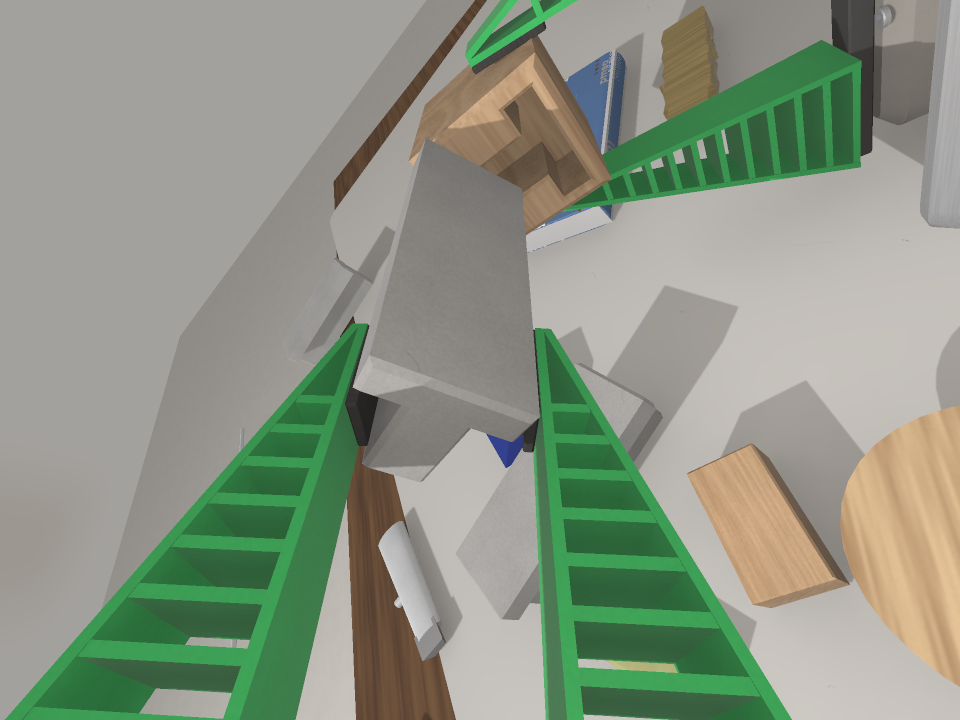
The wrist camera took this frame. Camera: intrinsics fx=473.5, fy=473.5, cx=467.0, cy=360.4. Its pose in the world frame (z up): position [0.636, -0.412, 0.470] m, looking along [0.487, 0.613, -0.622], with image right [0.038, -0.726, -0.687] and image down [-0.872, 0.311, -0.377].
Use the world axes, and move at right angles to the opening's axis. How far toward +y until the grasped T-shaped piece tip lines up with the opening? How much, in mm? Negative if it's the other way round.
-21.5

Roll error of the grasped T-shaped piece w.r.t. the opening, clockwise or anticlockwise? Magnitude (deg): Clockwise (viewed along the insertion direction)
23.8° anticlockwise

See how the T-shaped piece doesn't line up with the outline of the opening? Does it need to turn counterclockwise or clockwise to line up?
clockwise

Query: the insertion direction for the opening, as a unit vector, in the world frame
[0.96, 0.19, -0.19]

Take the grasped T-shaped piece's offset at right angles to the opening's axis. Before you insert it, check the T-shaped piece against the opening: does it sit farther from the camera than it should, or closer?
Farther

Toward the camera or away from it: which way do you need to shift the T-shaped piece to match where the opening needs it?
Toward

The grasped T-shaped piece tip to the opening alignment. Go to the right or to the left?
right

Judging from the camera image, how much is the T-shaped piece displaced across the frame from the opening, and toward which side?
19.4 mm toward the left

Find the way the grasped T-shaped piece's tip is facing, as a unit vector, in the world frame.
[0.97, 0.17, -0.18]

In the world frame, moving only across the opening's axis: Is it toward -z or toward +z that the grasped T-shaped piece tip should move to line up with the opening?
-z

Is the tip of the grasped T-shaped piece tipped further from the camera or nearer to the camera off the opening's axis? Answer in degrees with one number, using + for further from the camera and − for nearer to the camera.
-1.1

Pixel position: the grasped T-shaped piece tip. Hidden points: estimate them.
(452, 206)

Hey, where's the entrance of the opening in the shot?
(516, 171)

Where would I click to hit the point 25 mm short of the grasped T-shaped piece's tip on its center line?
(446, 251)

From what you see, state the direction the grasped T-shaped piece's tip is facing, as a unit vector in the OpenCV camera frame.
[0.04, -0.72, 0.69]

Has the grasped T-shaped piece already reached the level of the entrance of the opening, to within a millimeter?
yes

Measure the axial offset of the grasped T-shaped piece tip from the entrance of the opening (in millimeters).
0.5

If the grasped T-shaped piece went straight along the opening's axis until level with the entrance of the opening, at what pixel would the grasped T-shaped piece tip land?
(452, 205)
